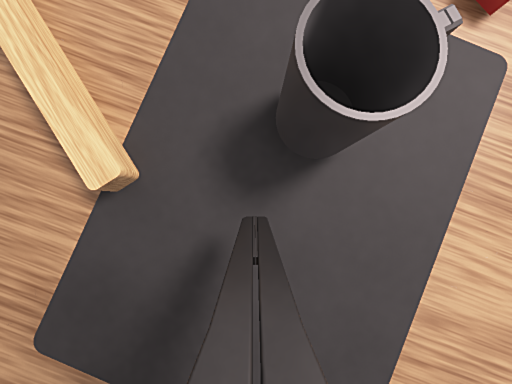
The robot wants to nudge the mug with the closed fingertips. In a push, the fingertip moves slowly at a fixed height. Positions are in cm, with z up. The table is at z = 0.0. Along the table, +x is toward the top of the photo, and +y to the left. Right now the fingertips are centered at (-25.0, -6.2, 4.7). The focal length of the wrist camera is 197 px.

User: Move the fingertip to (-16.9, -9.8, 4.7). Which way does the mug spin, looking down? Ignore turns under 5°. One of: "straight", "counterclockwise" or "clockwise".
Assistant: clockwise

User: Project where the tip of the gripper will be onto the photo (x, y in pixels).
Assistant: (312, 89)

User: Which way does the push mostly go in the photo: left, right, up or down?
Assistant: up
